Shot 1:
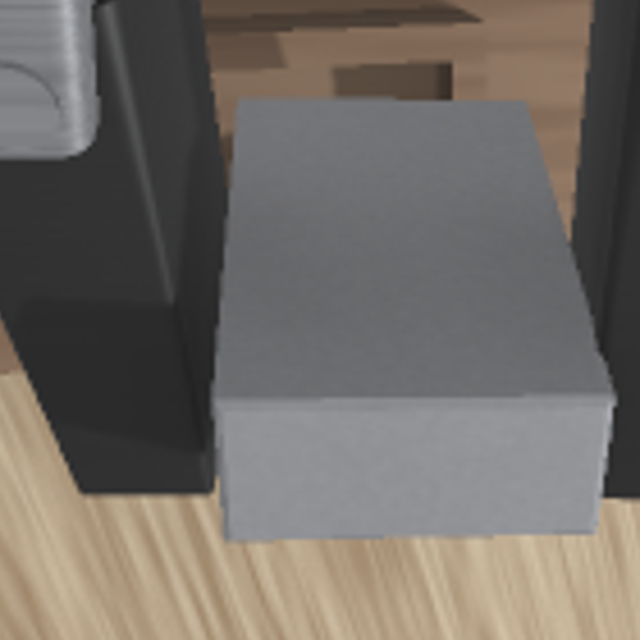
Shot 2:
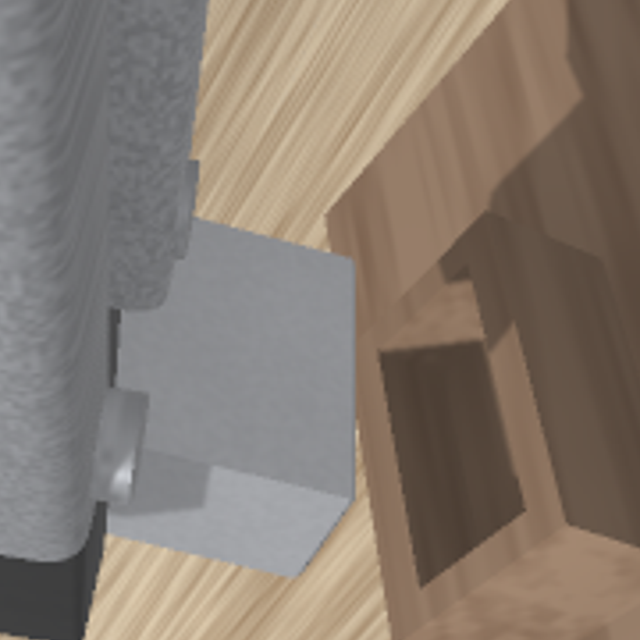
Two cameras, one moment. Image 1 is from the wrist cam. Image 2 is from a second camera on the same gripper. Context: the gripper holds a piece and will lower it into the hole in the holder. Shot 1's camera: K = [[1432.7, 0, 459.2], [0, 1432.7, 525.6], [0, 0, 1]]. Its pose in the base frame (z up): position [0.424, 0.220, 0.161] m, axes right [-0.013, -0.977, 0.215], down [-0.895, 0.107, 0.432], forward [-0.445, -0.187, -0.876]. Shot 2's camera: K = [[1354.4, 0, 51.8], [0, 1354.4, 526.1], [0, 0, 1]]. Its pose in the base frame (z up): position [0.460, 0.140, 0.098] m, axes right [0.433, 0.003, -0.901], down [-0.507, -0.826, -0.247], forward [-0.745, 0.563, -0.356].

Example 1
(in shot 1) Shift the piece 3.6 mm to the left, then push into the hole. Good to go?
No. Tilt the piece's rear end 7° to the right and 13° toward the top of the picture, pivoting on its tip. Then make that move, and guide it straight in.
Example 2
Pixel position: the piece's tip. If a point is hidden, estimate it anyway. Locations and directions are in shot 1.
(382, 157)
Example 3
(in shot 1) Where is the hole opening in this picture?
(319, 136)
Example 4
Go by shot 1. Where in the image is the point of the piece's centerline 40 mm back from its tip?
(412, 455)
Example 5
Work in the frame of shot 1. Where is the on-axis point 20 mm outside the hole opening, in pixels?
(354, 189)
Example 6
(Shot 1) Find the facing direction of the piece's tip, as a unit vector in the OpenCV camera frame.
[-0.09, -0.63, 0.77]
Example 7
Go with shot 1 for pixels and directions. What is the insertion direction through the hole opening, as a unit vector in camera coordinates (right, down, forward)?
[-0.21, -0.43, 0.88]
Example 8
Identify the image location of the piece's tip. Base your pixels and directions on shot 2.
(330, 416)
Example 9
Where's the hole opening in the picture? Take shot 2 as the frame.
(443, 422)
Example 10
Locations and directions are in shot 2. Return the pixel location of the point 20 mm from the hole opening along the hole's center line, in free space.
(220, 345)
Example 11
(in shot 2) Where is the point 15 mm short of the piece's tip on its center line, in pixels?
(130, 365)
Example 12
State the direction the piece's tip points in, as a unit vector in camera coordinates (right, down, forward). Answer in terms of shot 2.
[0.97, 0.23, 0.11]
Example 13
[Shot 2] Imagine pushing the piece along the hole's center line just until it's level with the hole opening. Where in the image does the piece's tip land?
(454, 457)
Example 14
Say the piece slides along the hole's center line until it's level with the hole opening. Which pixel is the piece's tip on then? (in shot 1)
(360, 130)
